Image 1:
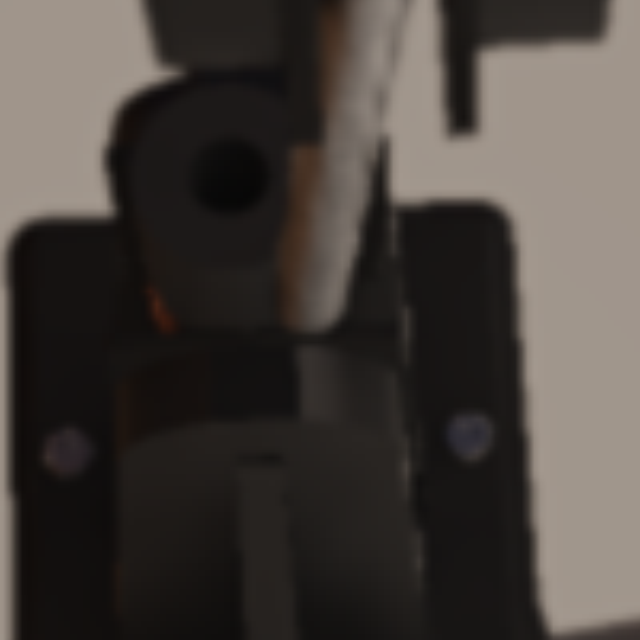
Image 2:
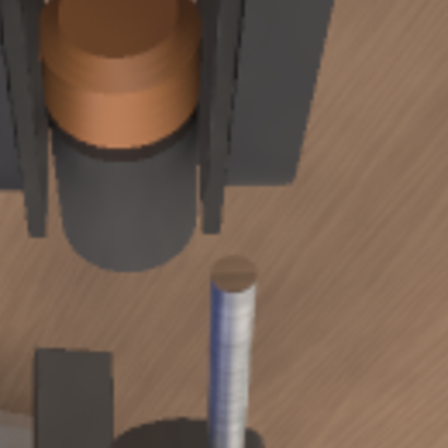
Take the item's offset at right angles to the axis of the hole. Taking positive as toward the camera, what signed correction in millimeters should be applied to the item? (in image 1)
-8.9 mm
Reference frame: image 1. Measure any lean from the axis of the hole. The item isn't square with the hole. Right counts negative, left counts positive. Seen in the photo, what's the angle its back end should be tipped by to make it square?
3°
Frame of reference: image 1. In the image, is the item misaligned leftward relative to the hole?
No
